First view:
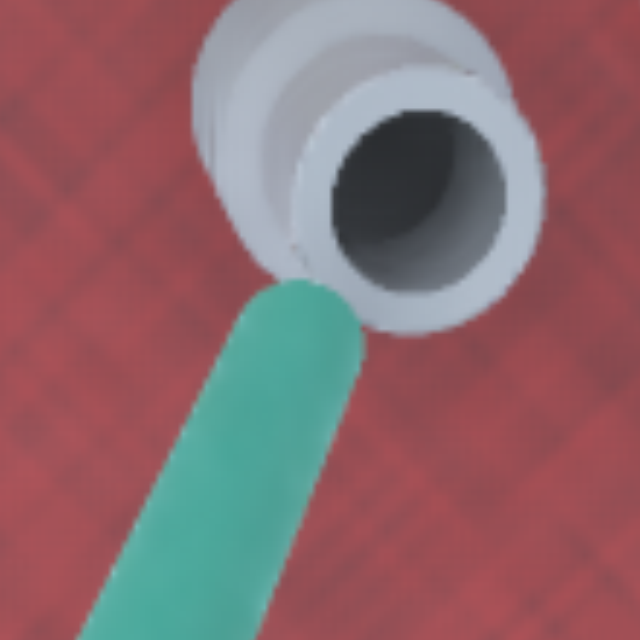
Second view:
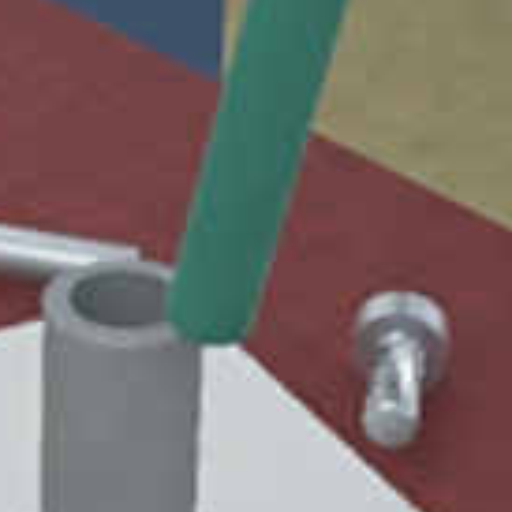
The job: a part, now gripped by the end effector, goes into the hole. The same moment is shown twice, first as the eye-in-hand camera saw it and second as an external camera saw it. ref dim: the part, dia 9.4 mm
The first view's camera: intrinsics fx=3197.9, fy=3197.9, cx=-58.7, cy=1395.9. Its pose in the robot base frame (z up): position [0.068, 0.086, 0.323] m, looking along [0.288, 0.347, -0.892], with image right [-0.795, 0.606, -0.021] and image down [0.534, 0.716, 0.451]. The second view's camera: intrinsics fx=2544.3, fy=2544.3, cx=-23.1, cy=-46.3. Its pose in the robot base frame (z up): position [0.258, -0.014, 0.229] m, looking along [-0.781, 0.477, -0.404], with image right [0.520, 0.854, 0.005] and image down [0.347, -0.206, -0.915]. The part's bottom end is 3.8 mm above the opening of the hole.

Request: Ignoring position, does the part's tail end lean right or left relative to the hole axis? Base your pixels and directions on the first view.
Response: left

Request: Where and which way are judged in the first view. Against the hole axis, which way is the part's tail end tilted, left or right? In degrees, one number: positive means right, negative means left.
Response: -12

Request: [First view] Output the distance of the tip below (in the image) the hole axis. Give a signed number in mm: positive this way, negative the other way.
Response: +9.2

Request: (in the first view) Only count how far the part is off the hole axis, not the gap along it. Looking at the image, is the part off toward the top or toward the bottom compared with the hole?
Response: It's off toward the bottom of the image.

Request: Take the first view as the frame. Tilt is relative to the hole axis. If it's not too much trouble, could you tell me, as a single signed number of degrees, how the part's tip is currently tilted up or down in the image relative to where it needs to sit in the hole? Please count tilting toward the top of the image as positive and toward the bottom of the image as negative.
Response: +9°

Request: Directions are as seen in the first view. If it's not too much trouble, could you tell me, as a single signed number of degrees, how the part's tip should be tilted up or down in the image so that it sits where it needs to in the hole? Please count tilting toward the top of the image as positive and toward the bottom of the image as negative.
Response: -9°

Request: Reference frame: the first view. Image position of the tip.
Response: (298, 346)

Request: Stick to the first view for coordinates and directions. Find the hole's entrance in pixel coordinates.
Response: (418, 203)

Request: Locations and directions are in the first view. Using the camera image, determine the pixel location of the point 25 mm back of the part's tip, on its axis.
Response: (243, 470)

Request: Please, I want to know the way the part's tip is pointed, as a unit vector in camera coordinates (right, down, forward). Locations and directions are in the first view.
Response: [0.23, -0.58, 0.78]

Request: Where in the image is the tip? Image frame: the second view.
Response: (208, 315)

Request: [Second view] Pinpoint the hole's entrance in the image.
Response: (124, 299)

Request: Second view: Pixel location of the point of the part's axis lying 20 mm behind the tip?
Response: (248, 175)

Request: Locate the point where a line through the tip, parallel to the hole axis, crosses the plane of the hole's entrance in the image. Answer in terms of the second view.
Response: (207, 345)

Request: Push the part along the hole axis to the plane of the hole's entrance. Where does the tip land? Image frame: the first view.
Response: (293, 338)
